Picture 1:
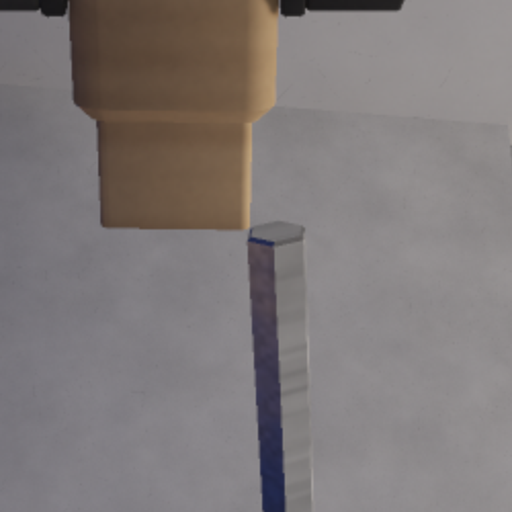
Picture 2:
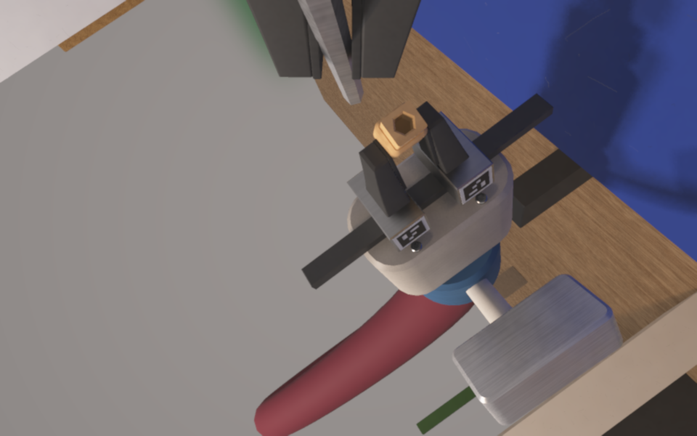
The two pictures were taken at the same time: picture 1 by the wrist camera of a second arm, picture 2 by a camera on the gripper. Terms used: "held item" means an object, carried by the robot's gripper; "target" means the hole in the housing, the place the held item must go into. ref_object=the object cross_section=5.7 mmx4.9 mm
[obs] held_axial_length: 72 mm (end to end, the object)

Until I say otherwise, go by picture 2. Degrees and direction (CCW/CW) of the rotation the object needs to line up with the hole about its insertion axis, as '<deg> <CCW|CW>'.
23 CCW
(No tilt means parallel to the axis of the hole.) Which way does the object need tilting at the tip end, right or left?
Left
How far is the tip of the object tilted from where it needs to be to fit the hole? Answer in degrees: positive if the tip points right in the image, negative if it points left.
+4°
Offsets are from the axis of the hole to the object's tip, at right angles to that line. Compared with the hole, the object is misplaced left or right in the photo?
Left
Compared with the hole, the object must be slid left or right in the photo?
Right
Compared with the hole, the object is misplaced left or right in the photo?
Left
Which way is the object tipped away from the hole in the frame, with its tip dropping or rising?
rising
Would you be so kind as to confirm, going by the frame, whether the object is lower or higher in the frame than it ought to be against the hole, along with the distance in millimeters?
Higher, 6.5 mm
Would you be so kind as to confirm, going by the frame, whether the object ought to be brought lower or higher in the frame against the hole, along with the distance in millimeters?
Lower, 6.5 mm
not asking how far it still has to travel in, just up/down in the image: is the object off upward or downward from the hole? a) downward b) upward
b
